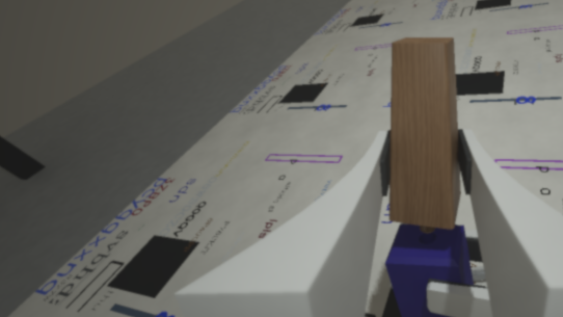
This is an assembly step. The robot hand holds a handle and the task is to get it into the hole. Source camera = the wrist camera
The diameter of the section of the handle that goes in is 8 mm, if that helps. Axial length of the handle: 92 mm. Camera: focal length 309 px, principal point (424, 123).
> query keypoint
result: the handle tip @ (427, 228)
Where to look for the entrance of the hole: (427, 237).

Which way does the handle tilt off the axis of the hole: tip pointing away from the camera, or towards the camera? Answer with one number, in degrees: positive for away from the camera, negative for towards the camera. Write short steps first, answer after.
If it were straight, the handle would be seen about 48° from end-on
It's seen about 50° from end-on
Its rear end leans 50 - 48 = 2° away from the camera, so its tip points towards the camera
Answer: -2

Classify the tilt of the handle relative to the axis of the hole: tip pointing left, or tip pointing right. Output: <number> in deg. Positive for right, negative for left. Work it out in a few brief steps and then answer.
Tip at (427, 228)
50 mm back along its center line: (426, 137)
If it were straight, that would be at (407, 141)
The difference has a component of 18.8 px right
At about 2.26 px/mm, that's 18.8 / 2.26 = 8.3 mm
Its rear end leans asin(8.3 / 50) = 10° that way, so its tip points left
Answer: -10

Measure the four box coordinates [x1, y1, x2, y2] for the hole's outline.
[419, 230, 435, 243]

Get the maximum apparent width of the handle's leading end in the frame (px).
15 px

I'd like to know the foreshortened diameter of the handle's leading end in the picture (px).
10 px

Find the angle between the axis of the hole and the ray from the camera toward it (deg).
46 deg

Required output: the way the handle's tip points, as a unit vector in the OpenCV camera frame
[0.02, 0.93, 0.36]

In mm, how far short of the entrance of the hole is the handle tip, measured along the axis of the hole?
4.1 mm

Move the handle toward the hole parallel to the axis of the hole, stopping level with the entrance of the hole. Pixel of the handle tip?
(428, 234)
